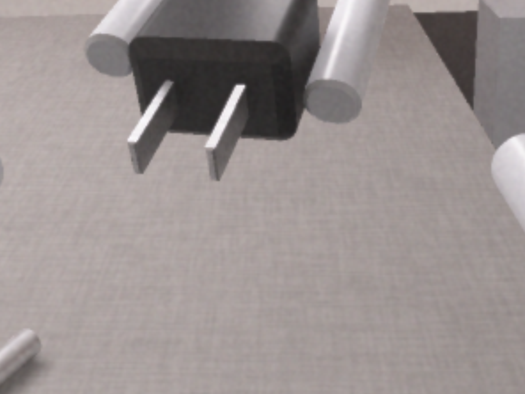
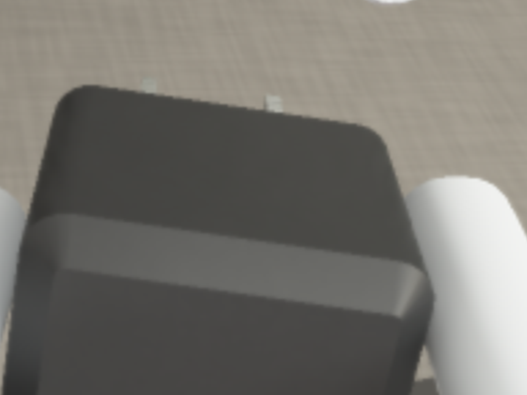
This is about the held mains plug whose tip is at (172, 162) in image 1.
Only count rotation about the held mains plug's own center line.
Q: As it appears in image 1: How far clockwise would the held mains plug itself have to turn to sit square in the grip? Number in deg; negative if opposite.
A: 10.0
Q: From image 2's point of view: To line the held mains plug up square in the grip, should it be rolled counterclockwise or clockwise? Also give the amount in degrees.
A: Counterclockwise, 10.0°
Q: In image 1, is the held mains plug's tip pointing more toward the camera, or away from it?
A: Toward
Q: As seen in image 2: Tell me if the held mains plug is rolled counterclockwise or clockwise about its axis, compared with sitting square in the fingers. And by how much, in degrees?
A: Clockwise, 10.0°
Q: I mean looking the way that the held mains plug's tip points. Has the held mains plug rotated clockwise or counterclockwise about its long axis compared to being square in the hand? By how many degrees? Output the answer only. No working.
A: Clockwise, 10.0°
